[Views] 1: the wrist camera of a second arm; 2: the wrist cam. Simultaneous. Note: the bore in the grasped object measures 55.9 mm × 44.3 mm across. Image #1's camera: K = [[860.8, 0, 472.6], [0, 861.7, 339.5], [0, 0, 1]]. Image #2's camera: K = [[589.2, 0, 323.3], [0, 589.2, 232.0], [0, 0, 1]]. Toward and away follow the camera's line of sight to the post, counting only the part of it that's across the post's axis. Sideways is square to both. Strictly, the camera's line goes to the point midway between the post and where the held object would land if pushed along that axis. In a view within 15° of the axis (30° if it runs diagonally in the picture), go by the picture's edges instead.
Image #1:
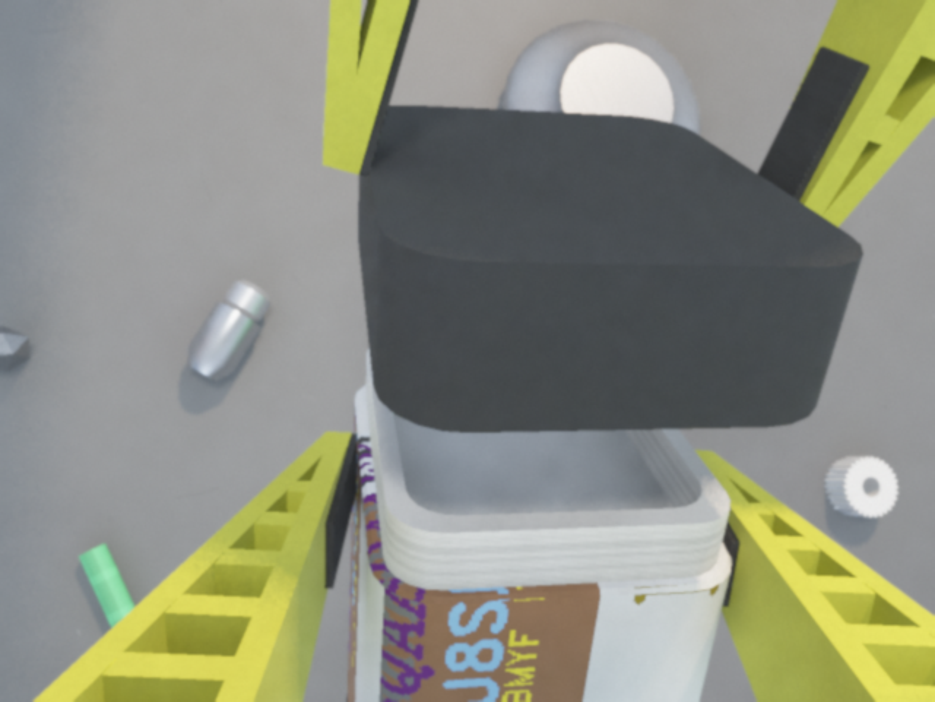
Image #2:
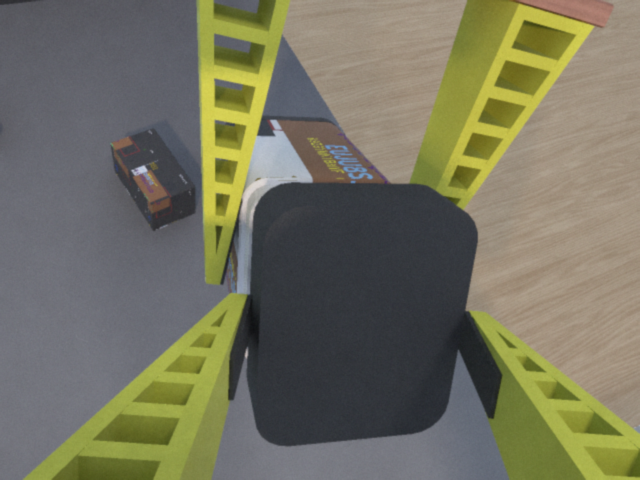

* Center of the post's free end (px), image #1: (524, 413)
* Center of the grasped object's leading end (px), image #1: (552, 302)
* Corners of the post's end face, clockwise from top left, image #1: (365, 336), (609, 337), (748, 521), (389, 535)
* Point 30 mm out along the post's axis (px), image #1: (548, 212)
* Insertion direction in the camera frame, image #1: [-0.08, 0.91, 0.40]
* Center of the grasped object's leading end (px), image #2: (344, 296)
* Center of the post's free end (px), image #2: (322, 284)
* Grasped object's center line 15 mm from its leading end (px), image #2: (362, 326)
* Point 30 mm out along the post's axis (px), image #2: (349, 345)
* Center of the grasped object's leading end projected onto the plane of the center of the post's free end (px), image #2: (326, 259)
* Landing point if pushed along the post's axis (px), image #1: (535, 442)

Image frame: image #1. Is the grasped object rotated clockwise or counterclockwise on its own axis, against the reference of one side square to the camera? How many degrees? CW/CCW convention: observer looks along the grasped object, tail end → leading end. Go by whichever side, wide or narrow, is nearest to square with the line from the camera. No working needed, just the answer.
Counterclockwise, 17°

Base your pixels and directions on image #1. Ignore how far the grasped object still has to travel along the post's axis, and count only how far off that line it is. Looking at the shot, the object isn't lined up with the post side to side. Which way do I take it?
Left

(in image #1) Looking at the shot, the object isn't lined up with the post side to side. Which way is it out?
Right

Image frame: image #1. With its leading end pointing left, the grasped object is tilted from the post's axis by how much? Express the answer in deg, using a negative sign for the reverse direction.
+1

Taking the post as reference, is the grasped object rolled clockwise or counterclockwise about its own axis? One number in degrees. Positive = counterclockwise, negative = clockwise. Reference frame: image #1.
0

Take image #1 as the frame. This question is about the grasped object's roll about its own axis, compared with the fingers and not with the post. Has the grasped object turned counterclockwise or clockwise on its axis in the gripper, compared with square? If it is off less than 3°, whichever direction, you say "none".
none

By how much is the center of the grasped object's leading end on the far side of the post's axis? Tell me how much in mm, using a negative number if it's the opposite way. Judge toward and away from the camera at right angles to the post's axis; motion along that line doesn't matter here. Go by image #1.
-8

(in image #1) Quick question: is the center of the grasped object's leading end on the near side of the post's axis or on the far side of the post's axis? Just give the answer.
Near side

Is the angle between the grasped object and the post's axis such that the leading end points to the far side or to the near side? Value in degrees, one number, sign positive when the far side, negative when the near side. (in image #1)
+3

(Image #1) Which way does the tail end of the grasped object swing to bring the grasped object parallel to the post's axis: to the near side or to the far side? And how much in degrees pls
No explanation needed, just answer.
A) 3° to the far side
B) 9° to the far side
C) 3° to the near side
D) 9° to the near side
A

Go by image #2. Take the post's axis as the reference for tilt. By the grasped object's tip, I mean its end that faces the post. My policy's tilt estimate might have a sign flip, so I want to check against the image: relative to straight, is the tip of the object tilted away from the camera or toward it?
The tip is tilted away from the camera.

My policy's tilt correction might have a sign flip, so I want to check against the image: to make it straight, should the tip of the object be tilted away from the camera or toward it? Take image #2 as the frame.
The tip should be tilted toward the camera.
